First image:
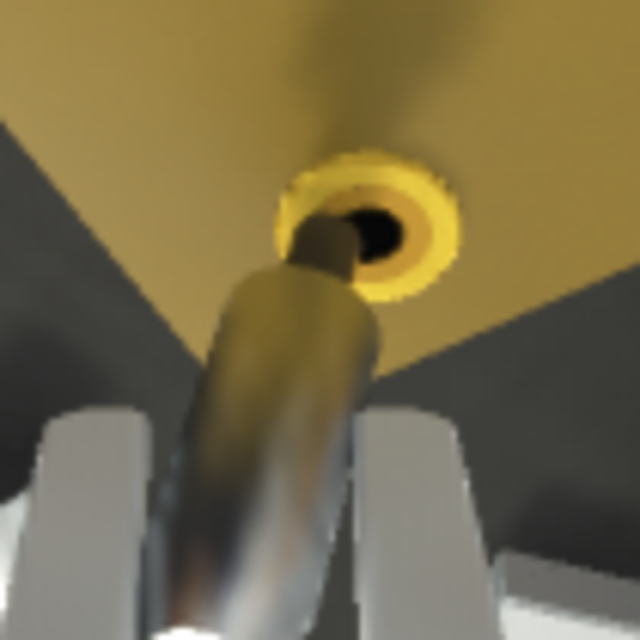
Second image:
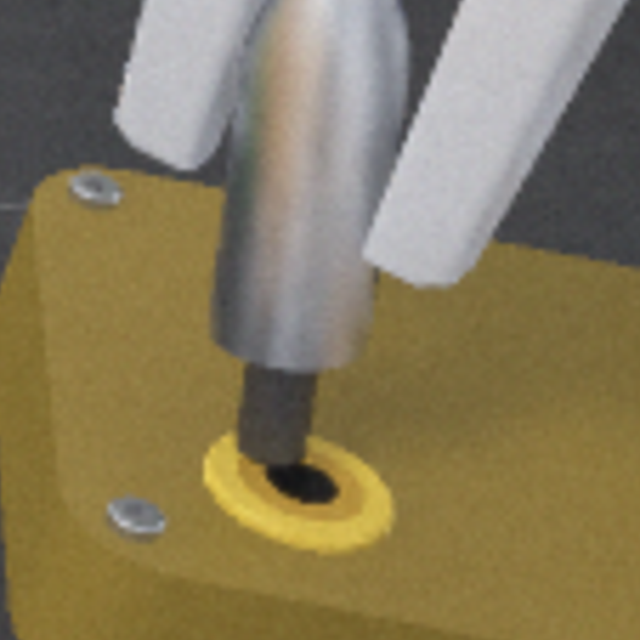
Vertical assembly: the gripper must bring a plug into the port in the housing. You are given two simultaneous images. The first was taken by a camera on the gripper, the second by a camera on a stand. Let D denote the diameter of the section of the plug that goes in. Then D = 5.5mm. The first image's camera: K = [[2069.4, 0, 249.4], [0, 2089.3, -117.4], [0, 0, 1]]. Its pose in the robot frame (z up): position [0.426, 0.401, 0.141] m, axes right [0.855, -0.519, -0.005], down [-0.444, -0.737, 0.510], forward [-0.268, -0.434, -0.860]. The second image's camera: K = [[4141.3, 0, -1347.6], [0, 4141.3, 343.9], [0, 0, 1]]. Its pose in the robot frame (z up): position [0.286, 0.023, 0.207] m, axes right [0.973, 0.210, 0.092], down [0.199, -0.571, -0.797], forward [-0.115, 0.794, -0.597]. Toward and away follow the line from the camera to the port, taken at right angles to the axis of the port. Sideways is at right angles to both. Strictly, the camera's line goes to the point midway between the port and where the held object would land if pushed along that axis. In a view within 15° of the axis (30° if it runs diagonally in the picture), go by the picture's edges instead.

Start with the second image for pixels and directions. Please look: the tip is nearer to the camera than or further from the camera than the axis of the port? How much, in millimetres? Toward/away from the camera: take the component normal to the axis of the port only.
further, 1.2 mm

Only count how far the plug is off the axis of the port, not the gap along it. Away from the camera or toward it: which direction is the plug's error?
Away from the camera.

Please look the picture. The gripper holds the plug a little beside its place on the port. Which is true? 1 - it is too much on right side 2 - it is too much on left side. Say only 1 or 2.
2

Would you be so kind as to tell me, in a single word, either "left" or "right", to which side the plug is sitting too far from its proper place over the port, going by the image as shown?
left

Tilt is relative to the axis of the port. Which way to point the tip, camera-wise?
Away from the camera.

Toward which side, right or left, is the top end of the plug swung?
left

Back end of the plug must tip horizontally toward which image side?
Right
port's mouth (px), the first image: (368, 234)
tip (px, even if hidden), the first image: (329, 234)
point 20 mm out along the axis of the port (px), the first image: (381, 422)
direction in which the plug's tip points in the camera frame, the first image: [0.22, -0.49, 0.84]
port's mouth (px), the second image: (301, 482)
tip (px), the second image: (269, 456)
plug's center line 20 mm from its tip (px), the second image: (301, 231)
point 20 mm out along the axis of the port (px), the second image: (387, 279)
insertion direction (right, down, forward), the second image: [-0.09, 0.80, 0.60]
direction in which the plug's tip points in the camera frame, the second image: [0.06, 0.88, 0.47]
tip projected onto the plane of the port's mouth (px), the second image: (267, 461)
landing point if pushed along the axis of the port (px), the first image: (328, 230)

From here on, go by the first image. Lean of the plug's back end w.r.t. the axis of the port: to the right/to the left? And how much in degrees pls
left, 12 degrees

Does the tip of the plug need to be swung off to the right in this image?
No.
